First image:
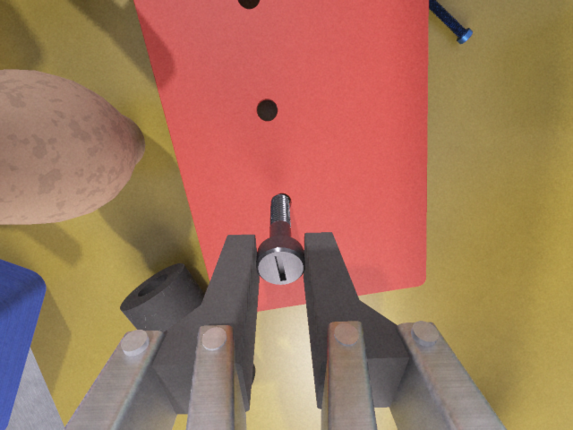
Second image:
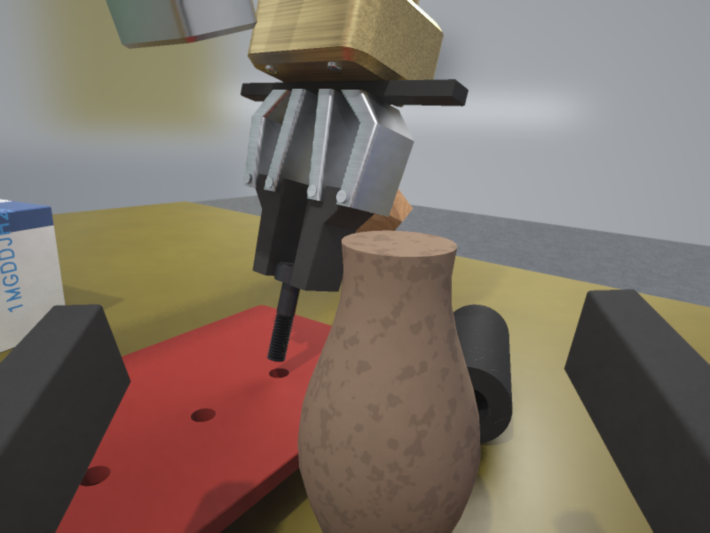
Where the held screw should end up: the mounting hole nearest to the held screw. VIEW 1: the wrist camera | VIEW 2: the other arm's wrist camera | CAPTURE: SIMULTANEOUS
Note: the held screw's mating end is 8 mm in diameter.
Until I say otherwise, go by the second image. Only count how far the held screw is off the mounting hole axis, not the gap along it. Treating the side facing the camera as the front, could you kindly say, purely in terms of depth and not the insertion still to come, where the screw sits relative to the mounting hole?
In front of it
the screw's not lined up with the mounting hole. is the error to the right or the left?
to the left
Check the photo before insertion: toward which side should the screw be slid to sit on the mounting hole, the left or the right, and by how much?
The right, 1 mm
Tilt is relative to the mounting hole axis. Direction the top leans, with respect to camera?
Away from the camera.
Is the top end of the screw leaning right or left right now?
Right
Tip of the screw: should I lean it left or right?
Right.
